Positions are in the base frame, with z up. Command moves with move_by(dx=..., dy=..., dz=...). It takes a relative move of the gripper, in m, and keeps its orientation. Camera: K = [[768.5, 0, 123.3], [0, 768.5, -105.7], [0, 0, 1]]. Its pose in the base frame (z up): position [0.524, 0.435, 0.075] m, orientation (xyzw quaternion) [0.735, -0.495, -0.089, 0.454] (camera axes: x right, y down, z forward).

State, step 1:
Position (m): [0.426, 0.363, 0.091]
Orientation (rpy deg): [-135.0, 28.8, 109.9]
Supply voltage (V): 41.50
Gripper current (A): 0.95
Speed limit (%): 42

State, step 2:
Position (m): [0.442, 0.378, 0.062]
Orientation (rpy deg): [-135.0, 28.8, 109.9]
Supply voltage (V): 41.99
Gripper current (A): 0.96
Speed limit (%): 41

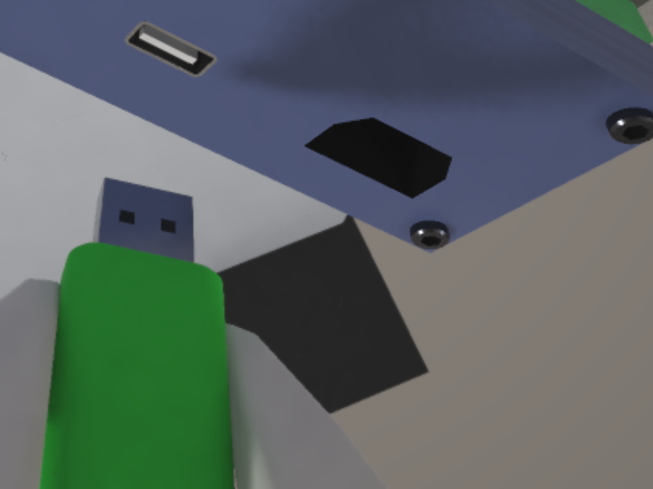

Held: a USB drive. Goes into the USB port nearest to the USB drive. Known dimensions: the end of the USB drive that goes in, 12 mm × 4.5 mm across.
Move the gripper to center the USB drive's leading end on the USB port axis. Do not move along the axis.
move_by(dx=0.004, dy=0.001, dz=0.000)

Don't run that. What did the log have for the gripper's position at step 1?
[0.426, 0.363, 0.091]
